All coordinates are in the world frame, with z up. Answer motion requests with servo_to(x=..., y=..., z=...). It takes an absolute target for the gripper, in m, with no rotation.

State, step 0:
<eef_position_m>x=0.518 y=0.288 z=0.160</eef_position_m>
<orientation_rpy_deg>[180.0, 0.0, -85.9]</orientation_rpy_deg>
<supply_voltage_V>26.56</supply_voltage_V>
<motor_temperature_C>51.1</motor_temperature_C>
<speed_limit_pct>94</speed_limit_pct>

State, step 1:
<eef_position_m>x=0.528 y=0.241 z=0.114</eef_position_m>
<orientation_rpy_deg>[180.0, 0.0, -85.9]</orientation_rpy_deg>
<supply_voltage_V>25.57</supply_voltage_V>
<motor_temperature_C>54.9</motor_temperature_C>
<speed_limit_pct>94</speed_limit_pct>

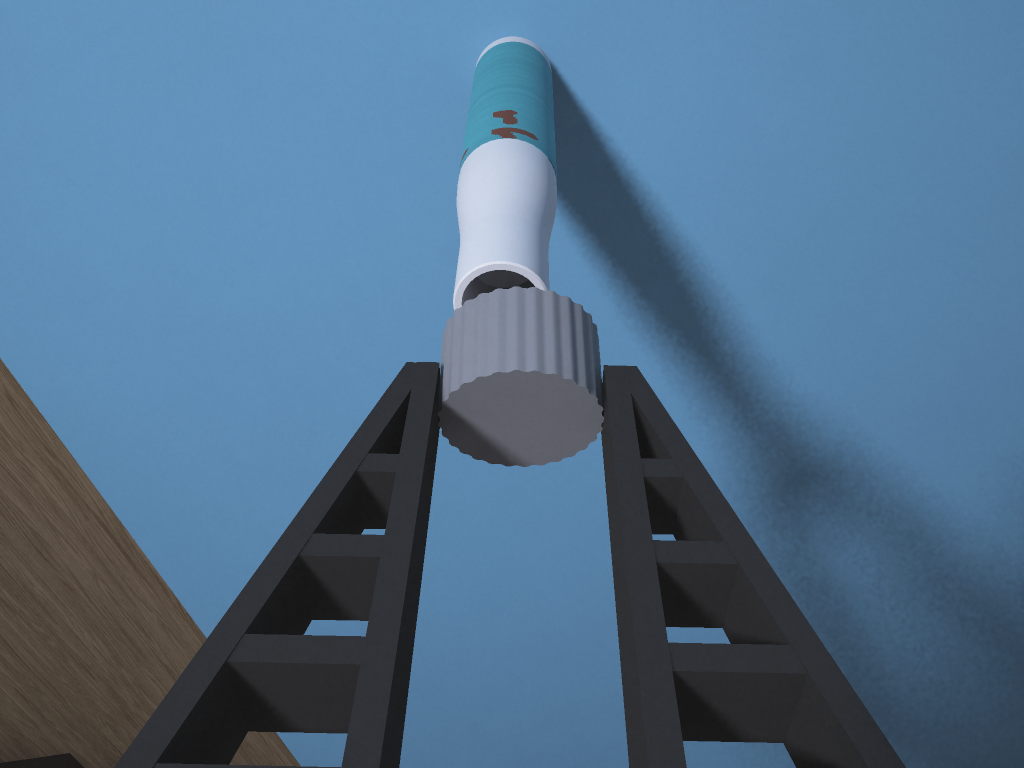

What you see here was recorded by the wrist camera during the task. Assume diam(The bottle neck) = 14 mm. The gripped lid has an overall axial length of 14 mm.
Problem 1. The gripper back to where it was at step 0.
servo_to(x=0.518, y=0.288, z=0.160)
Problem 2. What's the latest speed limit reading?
94%
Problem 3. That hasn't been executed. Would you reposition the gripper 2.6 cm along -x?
servo_to(x=0.502, y=0.241, z=0.114)
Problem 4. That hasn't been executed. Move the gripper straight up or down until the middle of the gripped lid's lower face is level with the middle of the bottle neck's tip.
servo_to(x=0.528, y=0.241, z=0.105)
